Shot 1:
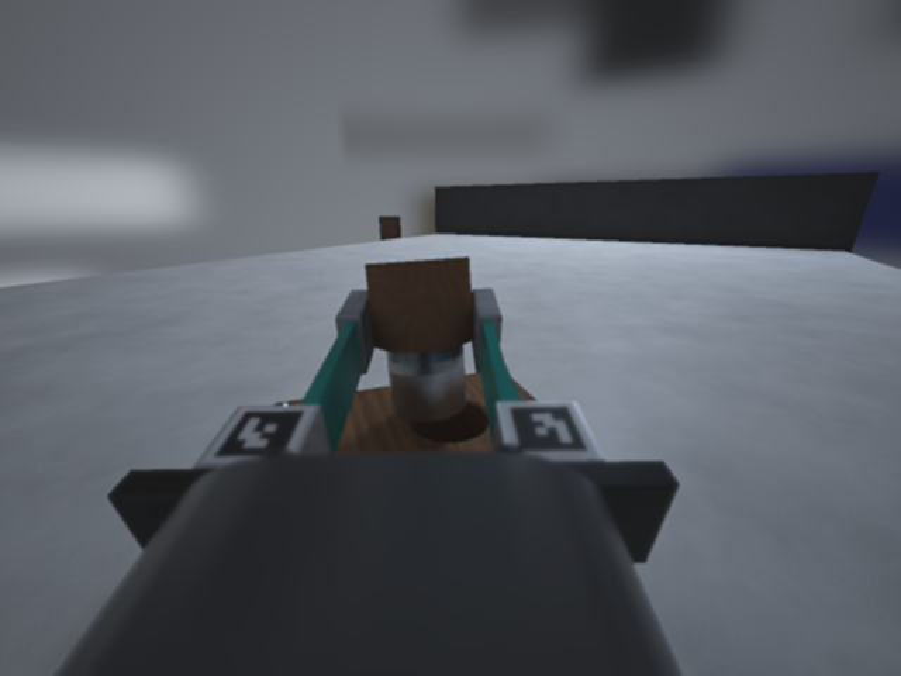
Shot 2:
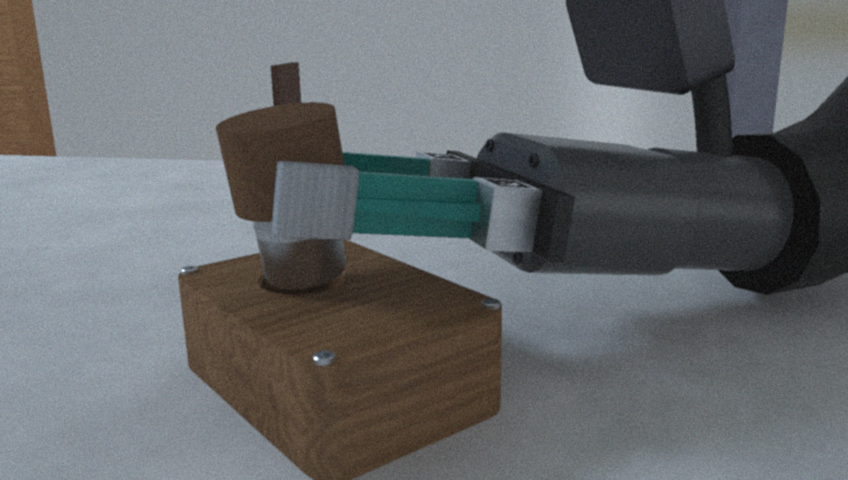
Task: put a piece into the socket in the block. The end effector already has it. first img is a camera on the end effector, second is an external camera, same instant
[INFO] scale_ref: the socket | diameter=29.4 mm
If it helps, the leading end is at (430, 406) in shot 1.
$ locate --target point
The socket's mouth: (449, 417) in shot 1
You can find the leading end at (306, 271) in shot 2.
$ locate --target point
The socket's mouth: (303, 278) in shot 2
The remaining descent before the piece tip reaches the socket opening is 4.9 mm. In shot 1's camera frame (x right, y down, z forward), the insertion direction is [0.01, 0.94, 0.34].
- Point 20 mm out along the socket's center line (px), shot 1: (449, 369)
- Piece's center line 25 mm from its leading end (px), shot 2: (293, 202)
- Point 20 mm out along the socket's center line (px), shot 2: (299, 223)
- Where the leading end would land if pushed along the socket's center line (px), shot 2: (307, 285)
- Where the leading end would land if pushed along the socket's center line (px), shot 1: (430, 417)
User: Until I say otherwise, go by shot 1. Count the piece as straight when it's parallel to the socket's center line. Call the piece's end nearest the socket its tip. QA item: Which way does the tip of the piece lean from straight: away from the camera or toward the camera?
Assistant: The tip leans 8° toward the camera.
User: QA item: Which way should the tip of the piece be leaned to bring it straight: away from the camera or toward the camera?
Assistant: The tip should be leaned 8° away from the camera.
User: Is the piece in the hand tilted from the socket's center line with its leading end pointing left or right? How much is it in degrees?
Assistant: 3 deg right
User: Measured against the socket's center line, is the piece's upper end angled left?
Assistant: Yes
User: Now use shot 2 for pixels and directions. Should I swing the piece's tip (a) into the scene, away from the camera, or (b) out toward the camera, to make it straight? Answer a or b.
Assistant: b
